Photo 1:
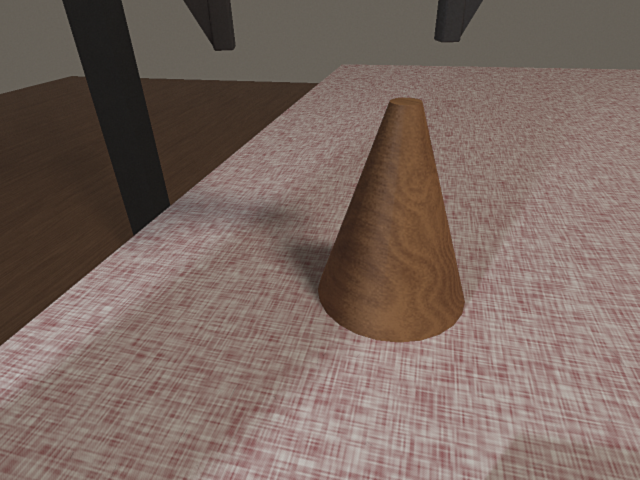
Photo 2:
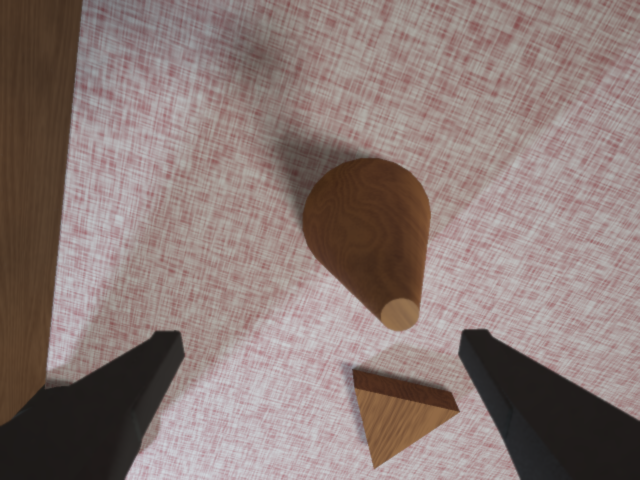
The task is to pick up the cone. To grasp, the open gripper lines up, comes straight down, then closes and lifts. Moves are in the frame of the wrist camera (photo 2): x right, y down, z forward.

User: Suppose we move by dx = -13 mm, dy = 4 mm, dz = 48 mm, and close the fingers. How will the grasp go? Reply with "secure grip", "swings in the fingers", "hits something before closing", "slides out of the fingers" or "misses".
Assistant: hits something before closing

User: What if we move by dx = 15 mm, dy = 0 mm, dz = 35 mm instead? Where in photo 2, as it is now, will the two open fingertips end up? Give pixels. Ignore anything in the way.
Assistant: [257, 317] and [463, 316]

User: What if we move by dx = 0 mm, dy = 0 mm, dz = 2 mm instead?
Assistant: [186, 341] and [456, 340]

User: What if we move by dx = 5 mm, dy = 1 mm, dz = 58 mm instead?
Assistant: [243, 308] and [419, 307]

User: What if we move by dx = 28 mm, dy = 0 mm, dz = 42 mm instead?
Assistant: [292, 313] and [488, 312]

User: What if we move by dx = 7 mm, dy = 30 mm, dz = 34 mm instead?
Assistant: [236, 397] and [444, 396]

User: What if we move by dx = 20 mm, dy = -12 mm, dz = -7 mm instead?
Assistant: [249, 305] and [545, 303]

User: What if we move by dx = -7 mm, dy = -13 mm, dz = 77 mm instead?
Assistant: [227, 273] and [386, 272]
